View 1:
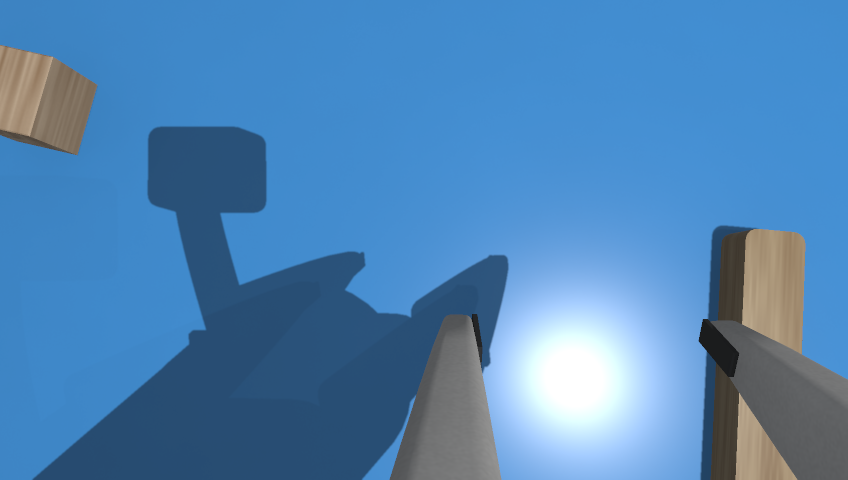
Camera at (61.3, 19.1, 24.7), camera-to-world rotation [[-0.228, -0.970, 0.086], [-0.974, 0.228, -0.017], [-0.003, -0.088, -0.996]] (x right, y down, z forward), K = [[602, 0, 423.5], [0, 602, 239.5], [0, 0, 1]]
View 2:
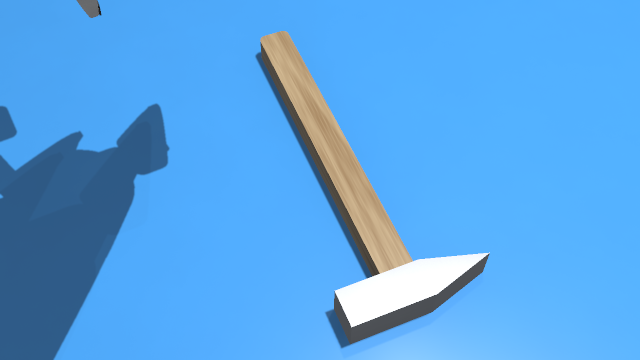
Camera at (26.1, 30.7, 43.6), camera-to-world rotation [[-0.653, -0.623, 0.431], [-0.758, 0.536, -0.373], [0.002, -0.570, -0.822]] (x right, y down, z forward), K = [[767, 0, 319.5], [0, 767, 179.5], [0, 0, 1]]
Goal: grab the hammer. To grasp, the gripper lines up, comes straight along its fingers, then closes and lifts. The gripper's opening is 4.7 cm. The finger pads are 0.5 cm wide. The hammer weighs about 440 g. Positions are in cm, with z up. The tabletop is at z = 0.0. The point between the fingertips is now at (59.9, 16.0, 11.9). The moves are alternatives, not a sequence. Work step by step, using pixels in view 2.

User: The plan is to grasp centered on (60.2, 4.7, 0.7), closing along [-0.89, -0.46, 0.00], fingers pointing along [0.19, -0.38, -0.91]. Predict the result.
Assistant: Open fingertips: (257, 33) and (313, 49)
Their height above the table: 0.7 cm
Way in: clear.
The fingers overlap it by 1.4 cm from their tips.
They meet a corner or a slope.
That's too steep for friction to hold.
Answer: It slips out as the fingers close.

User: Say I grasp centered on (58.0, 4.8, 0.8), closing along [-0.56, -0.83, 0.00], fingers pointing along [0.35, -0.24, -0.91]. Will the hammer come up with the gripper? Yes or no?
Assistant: Open fingertips: (273, 59) and (334, 54)
Their height above the table: 0.8 cm
Way in: a finger hits the hammer at (272, 57).
Answer: No
